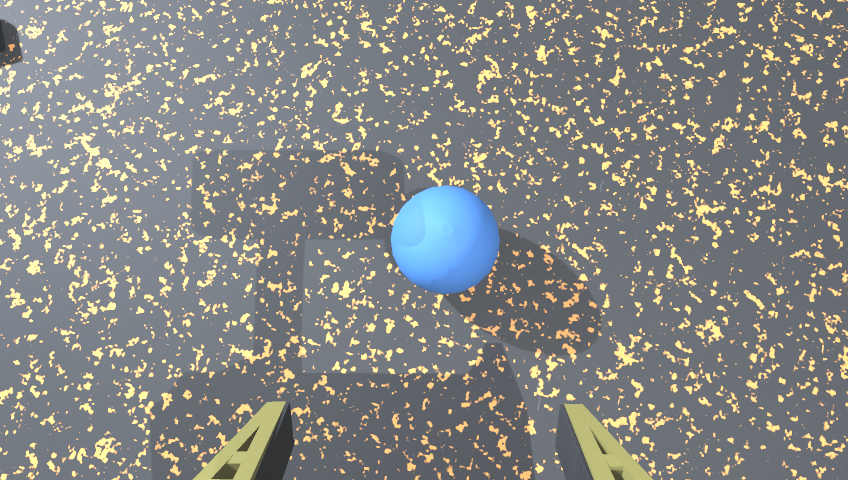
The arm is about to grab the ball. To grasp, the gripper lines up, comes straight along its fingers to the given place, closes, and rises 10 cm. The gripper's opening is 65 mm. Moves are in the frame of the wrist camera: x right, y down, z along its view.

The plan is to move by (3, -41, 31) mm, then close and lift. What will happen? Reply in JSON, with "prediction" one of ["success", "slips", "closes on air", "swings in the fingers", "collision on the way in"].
{"prediction": "slips"}

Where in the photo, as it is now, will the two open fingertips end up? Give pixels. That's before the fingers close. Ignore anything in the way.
(327, 253) and (539, 254)

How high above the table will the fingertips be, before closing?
31 mm

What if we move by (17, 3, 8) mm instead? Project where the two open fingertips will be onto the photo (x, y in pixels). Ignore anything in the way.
(366, 423) and (615, 424)

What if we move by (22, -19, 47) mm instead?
(393, 315) and (585, 317)
